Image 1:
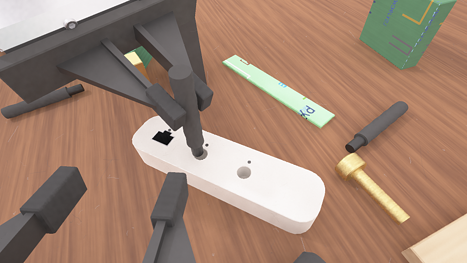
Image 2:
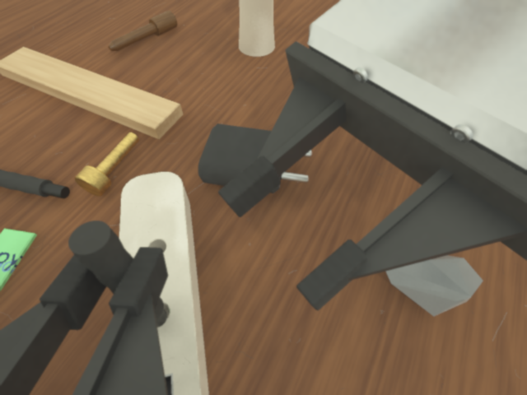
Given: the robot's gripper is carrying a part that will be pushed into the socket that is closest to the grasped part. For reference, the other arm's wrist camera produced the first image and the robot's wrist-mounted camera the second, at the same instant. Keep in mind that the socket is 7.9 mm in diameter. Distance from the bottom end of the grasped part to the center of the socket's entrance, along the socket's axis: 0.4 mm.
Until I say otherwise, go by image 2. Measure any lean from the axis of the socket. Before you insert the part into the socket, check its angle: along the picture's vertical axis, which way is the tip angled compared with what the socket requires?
Down
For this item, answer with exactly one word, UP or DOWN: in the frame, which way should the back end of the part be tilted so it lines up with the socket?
DOWN
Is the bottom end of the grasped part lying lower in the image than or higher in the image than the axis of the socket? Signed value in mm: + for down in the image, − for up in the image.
2
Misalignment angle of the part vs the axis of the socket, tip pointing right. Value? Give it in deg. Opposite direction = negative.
0
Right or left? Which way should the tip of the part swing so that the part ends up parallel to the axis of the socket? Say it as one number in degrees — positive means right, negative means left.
0
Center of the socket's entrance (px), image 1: (200, 154)
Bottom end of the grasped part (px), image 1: (197, 152)
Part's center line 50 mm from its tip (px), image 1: (183, 90)
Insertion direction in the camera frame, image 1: [0.05, 0.63, 0.77]
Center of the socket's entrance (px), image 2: (158, 312)
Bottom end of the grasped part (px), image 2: (158, 318)
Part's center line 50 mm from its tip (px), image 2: (107, 257)
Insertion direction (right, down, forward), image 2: [-0.01, 0.56, 0.83]
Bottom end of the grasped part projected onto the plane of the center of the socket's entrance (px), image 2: (158, 318)
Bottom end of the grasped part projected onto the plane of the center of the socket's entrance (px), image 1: (197, 152)
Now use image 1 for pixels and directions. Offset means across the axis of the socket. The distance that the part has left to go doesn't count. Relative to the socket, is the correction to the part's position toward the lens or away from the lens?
Toward the lens
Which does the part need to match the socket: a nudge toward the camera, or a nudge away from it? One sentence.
It needs a nudge toward the camera.
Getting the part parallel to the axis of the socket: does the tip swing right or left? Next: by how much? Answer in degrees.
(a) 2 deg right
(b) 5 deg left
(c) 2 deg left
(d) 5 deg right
a
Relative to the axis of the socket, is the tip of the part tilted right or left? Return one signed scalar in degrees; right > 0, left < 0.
-2
